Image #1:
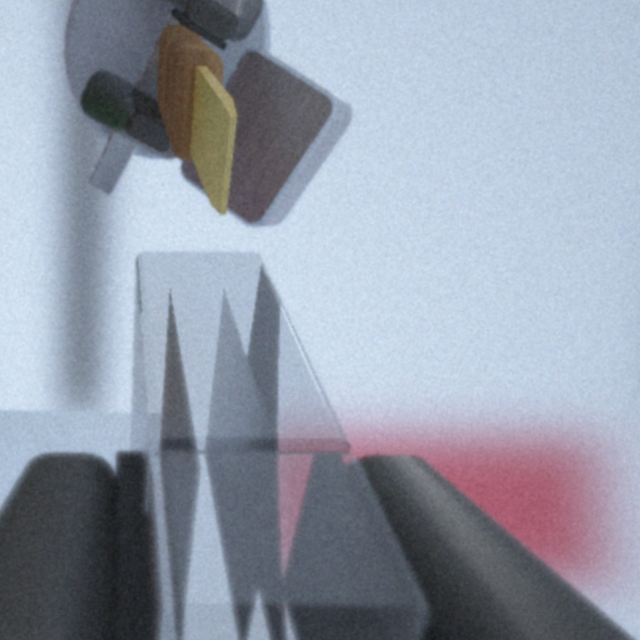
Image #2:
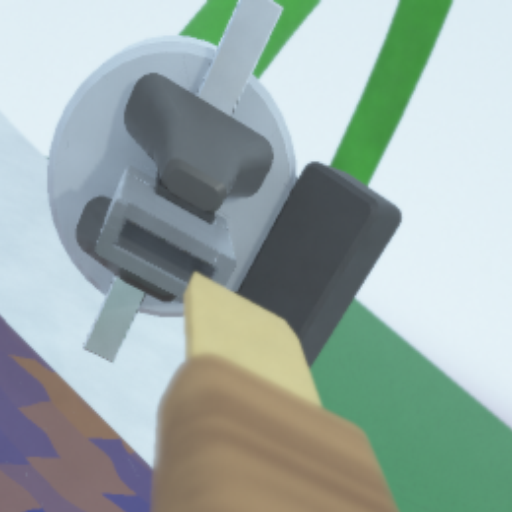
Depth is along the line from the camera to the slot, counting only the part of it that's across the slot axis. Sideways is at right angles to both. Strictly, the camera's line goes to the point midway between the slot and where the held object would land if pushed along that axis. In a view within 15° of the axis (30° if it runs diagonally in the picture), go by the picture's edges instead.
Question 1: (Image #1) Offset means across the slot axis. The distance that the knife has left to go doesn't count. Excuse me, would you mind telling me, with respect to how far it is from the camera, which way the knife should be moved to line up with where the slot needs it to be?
Farther from the camera

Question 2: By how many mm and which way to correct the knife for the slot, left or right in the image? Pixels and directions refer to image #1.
12.5 mm left
